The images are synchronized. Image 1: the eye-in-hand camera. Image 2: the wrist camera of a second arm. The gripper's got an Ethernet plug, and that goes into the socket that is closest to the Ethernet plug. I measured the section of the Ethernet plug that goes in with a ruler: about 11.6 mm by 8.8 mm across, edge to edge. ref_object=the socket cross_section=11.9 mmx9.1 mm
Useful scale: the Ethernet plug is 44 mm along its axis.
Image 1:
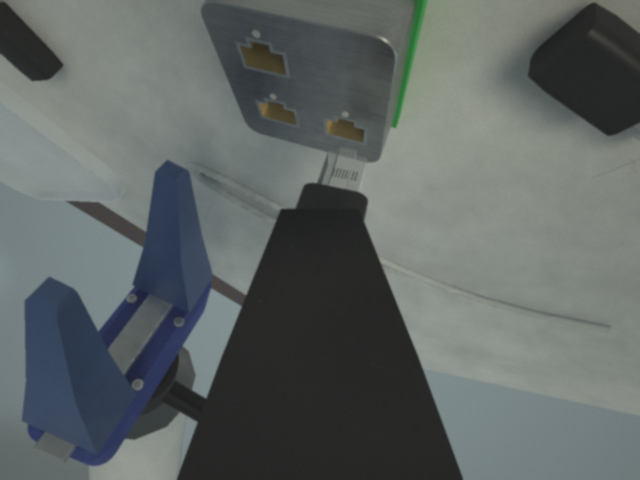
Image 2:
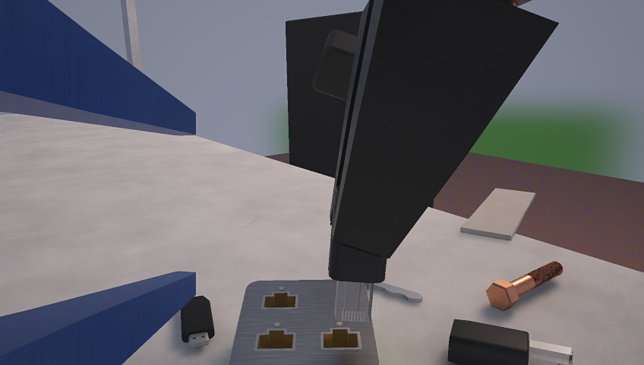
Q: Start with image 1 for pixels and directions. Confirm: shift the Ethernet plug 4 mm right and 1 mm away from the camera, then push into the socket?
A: No. That move goes the wrong way. Swing the Ethernet plug's rear end 2 degrees left and 13 degrees away from the camera, pivoting on its tip. Move the Ethernet plug 4 mm left and 1 mm away from the camera. Then push it straight in.
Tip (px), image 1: (347, 161)
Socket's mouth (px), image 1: (345, 131)
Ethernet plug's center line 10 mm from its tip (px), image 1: (339, 186)
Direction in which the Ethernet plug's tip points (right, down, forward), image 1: [0.26, -0.83, 0.49]
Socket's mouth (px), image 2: (340, 340)
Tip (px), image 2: (351, 317)
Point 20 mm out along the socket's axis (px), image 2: (341, 292)
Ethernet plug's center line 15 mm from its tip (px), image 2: (355, 275)
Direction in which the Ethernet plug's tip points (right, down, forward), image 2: [-0.07, 0.98, 0.18]
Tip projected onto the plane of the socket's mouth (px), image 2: (351, 340)
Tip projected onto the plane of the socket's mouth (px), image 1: (356, 134)
